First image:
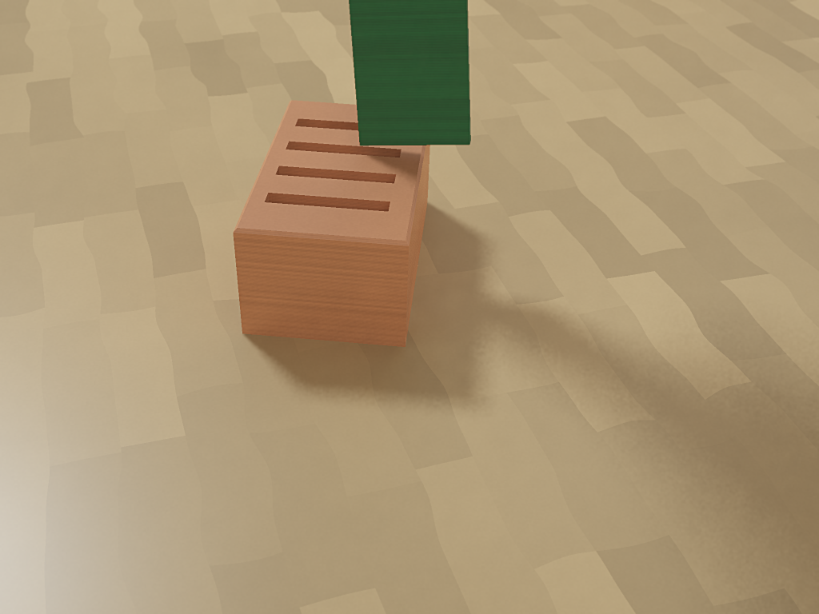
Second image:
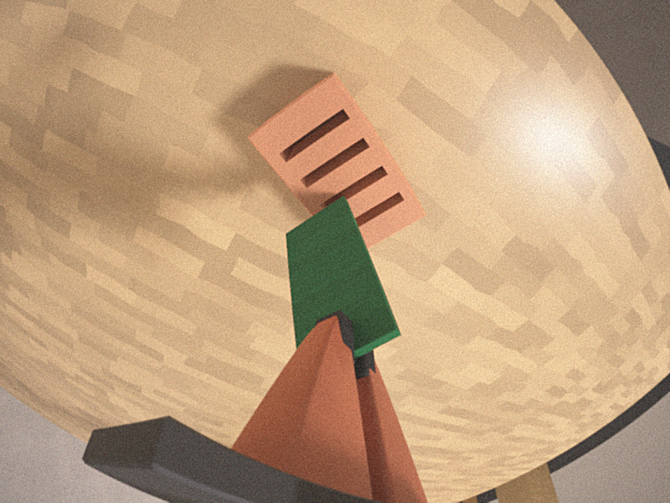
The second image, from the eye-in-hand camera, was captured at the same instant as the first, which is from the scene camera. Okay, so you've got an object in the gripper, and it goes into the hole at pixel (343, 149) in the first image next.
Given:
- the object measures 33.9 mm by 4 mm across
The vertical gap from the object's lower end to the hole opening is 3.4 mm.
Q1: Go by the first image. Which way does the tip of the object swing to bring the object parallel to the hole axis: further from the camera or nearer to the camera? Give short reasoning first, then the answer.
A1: If it were straight, the object would be seen about 62° from end-on
It's seen about 72° from end-on
Its back end leans 72 - 62 = 10° further from the camera, so its tip points nearer to the camera
Answer: Further
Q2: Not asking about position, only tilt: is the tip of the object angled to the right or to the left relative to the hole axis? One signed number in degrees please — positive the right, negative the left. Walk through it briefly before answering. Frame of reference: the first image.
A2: Tip at (415, 143)
30 mm back along its center line: (410, 44)
If it were straight, that would be at (418, 50)
The difference has a component of 7.8 px to the left
At about 3.44 px/mm, that's 7.8 / 3.44 = 2.3 mm
Its back end leans asin(2.3 / 30) = 4° that way, so its tip points to the right
Answer: +4
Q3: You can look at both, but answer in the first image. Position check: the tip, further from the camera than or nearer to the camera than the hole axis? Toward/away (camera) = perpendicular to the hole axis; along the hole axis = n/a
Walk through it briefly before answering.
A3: The first image: tip at (415, 143), hole at (343, 149)
The second image: tip at (316, 217), hole at (353, 189)
Let g be the gap along the axis, d the offset away from the first image's camera, and s the offset to the right in the first image
s ≈ 21.9 mm
In the first image it looks 1.7 mm out along the axis: 0.88 g + 0.47 d - 0.02 s = 1.7
In the second image it looks 11.3 mm out along the axis: 0.38 g + 0.77 d + 0.52 s = 11.3
Solving: g = 3.4 mm, d = -1.8 mm
Answer: Nearer
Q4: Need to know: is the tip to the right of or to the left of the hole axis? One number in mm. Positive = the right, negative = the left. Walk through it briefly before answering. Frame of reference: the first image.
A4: Tip at (415, 143), hole at (343, 149)
Gap along the axis ≈ 3.4 mm
Pushed straight in, it lands at (414, 153)
Its miss has a component of 71.1 px to the right
Scale that way ≈ 3.24 px/mm
Offset = 71.1 / 3.24 = 21.9 mm
Answer: +21.9
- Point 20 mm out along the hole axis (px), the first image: (343, 89)
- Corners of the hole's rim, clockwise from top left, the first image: (288, 141), (401, 149), (399, 157), (285, 149)
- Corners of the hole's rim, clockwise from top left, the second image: (319, 204), (382, 165), (388, 174), (326, 212)
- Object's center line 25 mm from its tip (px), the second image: (323, 249)
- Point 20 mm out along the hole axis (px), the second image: (355, 207)
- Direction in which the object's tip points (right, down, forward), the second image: [-0.17, -0.61, 0.78]
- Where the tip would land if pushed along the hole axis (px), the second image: (316, 214)
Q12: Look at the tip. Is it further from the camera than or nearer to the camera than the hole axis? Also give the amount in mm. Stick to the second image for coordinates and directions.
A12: 13.6 mm further
